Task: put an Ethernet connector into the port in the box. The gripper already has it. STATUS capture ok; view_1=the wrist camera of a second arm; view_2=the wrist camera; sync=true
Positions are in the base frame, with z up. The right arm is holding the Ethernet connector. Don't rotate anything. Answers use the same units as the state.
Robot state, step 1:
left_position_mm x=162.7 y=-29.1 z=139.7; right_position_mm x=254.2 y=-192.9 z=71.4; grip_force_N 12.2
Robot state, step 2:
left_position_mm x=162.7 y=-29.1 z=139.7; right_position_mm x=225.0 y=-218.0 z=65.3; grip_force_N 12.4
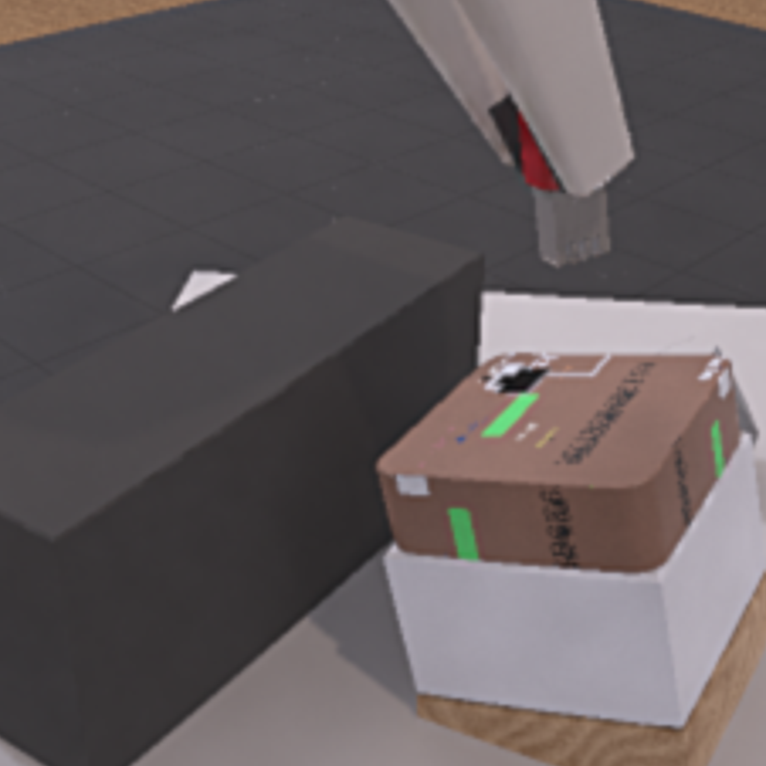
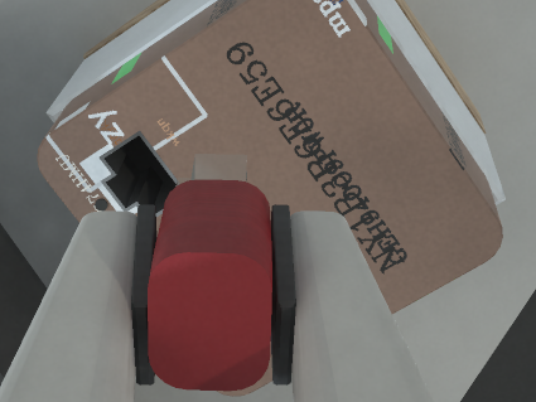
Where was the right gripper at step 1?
x=254.2 y=-192.9 z=71.4

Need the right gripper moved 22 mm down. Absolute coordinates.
x=225.0 y=-218.0 z=43.3
